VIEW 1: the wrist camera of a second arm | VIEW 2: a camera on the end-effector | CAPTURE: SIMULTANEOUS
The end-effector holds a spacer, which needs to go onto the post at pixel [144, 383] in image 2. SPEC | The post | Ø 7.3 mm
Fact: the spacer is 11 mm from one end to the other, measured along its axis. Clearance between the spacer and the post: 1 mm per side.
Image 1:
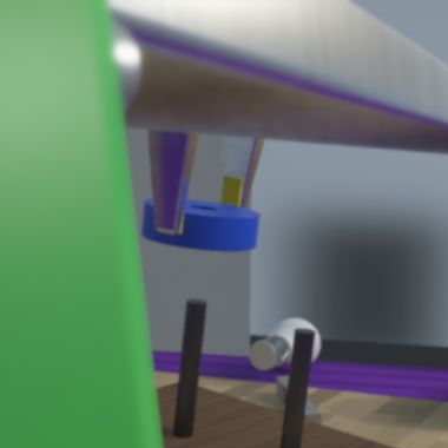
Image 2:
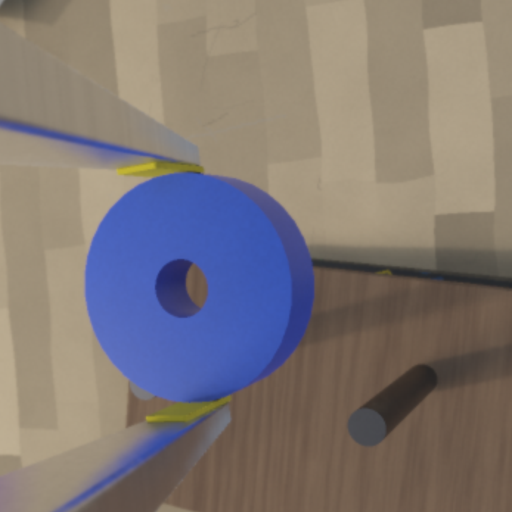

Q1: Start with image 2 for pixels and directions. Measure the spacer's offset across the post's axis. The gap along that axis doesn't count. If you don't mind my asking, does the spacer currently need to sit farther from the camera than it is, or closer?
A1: farther
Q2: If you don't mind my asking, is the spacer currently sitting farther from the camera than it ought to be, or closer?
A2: closer
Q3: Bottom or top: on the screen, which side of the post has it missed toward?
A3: top
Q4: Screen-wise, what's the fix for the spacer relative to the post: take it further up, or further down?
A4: Take it further down on the screen.
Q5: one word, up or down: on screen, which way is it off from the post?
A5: up
